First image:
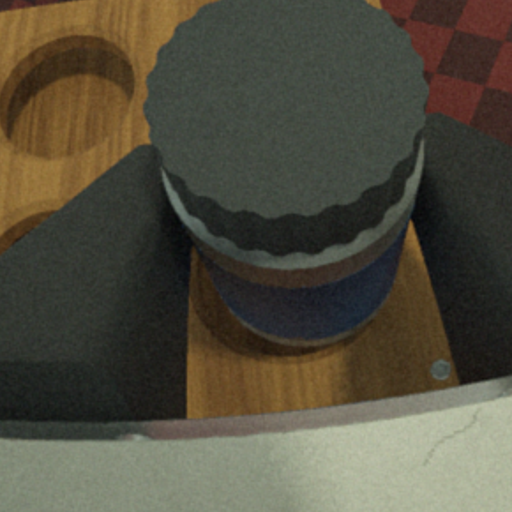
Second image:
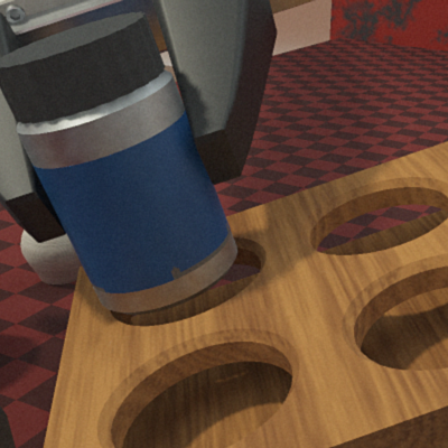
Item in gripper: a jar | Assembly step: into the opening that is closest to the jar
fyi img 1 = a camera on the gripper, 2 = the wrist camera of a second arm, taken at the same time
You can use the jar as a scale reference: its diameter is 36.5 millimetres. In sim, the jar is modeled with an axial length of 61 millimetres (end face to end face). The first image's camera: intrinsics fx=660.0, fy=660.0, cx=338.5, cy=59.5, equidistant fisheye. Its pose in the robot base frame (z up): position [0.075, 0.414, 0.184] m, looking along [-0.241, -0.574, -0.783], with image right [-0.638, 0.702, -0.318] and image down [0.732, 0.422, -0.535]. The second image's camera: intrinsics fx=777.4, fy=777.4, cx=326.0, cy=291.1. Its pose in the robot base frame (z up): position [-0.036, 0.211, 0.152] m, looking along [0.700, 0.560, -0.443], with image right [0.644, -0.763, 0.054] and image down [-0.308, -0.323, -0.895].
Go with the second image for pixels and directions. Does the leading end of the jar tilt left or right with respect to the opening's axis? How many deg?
0 degrees
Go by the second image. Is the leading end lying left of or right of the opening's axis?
Left
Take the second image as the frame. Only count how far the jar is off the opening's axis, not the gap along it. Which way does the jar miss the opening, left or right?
left
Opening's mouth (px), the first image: (286, 264)
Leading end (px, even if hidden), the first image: (305, 260)
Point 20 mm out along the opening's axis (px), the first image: (278, 226)
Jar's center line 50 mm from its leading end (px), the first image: (289, 133)
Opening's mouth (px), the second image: (188, 278)
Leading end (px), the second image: (171, 277)
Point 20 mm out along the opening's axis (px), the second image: (159, 209)
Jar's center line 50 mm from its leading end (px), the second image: (89, 88)
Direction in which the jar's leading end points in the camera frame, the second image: [0.27, 0.83, 0.48]
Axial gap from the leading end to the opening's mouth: 0.0016 m
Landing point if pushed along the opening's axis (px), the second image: (173, 283)
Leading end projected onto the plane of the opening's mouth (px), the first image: (305, 263)
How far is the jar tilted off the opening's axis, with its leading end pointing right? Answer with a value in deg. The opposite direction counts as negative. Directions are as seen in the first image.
0
